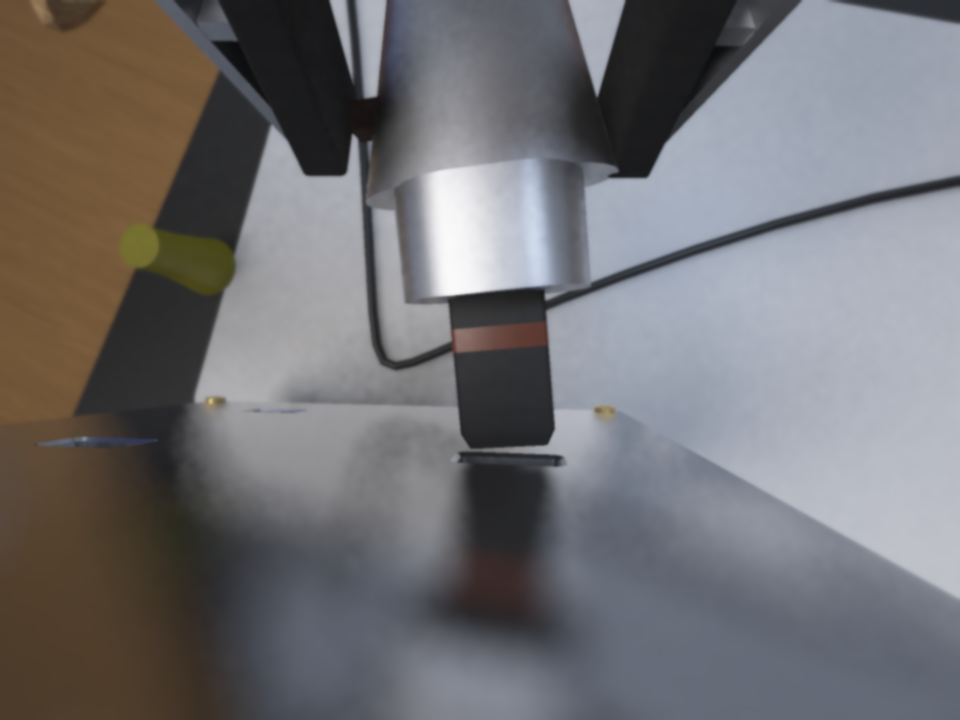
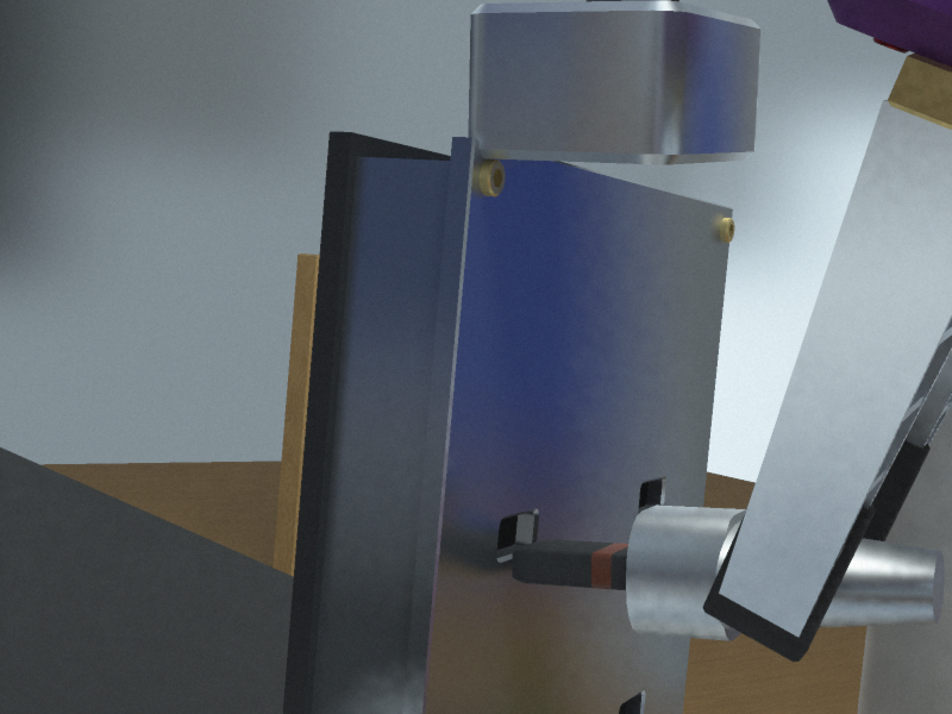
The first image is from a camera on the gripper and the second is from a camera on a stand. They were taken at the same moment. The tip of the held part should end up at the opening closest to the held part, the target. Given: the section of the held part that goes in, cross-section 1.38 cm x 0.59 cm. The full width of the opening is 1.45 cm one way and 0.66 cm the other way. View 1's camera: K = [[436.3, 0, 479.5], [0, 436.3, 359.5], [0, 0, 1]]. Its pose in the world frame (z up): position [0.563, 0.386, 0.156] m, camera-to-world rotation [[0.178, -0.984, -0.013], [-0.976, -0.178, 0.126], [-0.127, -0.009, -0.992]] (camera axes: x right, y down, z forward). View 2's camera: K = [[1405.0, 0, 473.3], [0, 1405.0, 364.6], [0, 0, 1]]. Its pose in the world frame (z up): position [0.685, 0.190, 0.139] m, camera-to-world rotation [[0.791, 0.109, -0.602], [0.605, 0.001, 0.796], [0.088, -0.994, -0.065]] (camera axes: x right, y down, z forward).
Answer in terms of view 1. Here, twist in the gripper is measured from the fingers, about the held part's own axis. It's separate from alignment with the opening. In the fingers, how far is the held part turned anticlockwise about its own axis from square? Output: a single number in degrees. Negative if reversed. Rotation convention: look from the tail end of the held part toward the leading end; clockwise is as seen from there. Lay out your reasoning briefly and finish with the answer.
Across its leading end, its midline runs from (471, 444) to (548, 440)
Square in the fingers, that would run from (471, 446) to (547, 439)
So it's rolled about 8° clockwise
Answer: -8
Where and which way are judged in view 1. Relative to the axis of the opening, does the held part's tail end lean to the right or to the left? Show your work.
Leading end at (509, 442)
50 mm back along its center line: (480, 95)
If it were straight, that would be at (513, 110)
The difference has a component of 32.2 px to the left
At about 6.87 px/mm, that's 32.2 / 6.87 = 4.7 mm
Its tail end leans asin(4.7 / 50) = 5° that way, so its leading end points to the right
Answer: Left
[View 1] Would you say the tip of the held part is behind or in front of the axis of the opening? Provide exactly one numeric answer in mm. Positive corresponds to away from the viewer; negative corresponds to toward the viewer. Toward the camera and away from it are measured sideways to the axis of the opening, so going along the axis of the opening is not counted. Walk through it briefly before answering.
View 1: leading end at (509, 442), opening at (508, 458)
View 2: leading end at (524, 559), opening at (518, 535)
Let g be the gap along the axis, d the offset away from view 1's camera, and s the offset to the right in view 1
s ≈ 0.1 mm
In view 1 it looks 2.3 mm out along the axis: 0.98 g + 0.21 d = 2.3
In view 2 it looks 4.0 mm across the axis (down is positive): 0.97 d + 0.26 s = 4.0
Solving: g = 1.5 mm, d = 4.1 mm
Answer: +4.1
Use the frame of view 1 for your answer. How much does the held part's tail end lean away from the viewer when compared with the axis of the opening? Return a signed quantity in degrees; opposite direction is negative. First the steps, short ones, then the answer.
Leading end at (509, 442)
50 mm back along its center line: (480, 95)
If it were straight, that would be at (513, 110)
The difference has a component of 19.1 px toward the viewer
At about 4.09 px/mm, that's 19.1 / 4.09 = 4.7 mm
Its tail end leans asin(4.7 / 50) = 5° that way, so its leading end points away from the viewer
Answer: -5
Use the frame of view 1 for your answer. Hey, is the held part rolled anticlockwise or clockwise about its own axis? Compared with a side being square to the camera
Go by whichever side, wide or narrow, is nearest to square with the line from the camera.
Clockwise
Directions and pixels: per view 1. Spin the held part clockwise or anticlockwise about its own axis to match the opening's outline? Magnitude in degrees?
1° anticlockwise
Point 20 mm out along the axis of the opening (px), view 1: (510, 316)
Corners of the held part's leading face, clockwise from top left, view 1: (474, 440), (547, 436), (548, 445), (469, 449)
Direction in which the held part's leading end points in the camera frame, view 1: [0.09, 0.99, 0.08]
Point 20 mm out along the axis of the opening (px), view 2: (627, 554)
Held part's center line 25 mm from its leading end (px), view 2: (666, 569)
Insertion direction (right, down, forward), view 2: [-0.88, -0.11, 0.46]
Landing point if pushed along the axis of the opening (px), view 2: (516, 558)
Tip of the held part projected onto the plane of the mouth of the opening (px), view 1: (509, 452)
